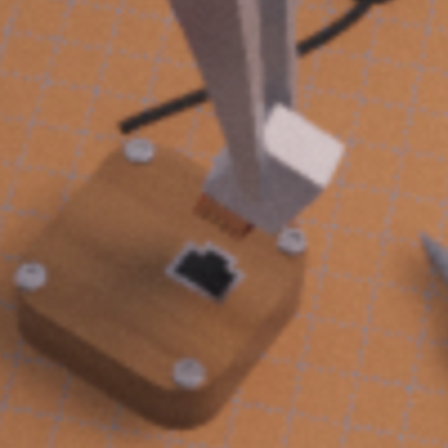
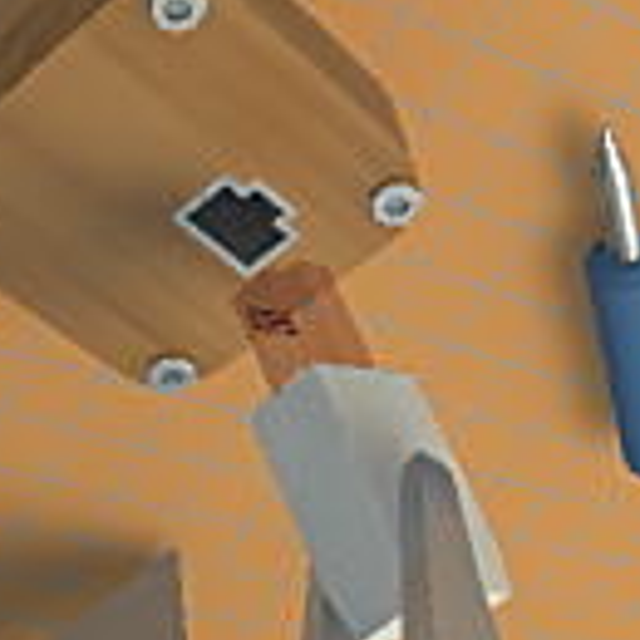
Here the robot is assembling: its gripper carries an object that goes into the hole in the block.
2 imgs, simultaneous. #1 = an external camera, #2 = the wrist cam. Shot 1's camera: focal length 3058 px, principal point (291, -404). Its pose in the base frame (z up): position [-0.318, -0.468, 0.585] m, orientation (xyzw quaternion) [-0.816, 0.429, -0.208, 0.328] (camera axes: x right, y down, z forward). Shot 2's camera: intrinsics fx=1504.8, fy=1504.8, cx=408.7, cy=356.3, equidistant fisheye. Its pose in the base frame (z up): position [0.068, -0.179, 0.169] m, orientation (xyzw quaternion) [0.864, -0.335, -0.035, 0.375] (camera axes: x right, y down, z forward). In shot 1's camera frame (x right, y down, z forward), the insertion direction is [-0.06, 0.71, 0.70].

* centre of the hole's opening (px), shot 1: (205, 273)
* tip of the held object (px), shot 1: (221, 215)
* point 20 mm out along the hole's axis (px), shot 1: (208, 220)
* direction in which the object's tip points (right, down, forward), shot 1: [-0.38, 0.48, 0.79]
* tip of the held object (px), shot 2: (282, 288)
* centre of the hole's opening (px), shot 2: (237, 227)
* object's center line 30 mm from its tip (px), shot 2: (383, 505)
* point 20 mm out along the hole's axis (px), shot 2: (254, 329)
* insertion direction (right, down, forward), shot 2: [-0.19, -0.67, 0.72]
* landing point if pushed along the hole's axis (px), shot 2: (265, 206)
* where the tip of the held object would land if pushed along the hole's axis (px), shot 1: (218, 258)
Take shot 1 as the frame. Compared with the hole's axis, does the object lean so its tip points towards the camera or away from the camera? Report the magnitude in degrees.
away, 13°
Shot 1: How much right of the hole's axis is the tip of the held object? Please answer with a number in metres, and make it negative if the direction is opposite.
0.0026
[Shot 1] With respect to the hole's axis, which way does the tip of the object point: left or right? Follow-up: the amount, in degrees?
left, 20°
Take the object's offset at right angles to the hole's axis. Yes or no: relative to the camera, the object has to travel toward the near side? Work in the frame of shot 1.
Yes
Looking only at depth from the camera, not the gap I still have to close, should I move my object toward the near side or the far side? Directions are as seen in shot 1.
Toward the near side.
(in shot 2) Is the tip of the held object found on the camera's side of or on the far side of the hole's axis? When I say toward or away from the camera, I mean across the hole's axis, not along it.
camera's side
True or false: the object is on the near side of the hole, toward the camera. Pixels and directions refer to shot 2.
True
